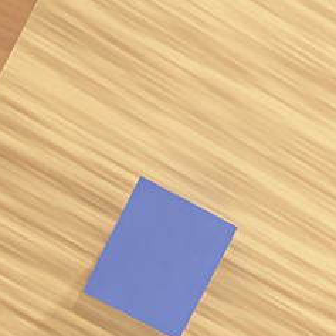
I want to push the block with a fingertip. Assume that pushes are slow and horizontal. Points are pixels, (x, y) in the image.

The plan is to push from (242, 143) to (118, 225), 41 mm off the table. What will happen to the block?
It slides, and turns counterclockwise by about 40° (seen from above).

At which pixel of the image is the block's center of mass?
(167, 257)

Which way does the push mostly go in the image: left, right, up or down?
left
